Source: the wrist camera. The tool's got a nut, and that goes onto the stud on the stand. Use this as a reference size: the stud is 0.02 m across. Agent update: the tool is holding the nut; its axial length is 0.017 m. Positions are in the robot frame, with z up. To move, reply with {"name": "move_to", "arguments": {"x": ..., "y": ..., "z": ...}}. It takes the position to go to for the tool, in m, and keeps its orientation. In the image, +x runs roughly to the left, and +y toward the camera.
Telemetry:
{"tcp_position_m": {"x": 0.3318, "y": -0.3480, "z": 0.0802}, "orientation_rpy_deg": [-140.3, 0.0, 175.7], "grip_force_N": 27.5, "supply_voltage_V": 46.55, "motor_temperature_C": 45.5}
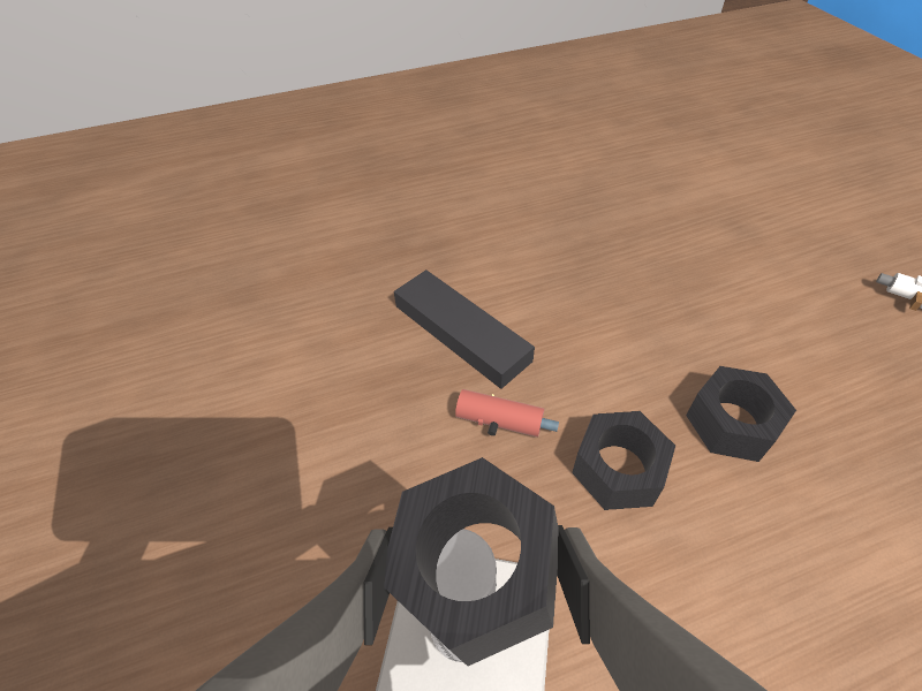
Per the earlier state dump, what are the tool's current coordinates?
{"x": 0.3318, "y": -0.3480, "z": 0.0802}

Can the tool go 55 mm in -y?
{"name": "move_to", "arguments": {"x": 0.3318, "y": -0.4030, "z": 0.0802}}

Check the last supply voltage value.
46.55 V
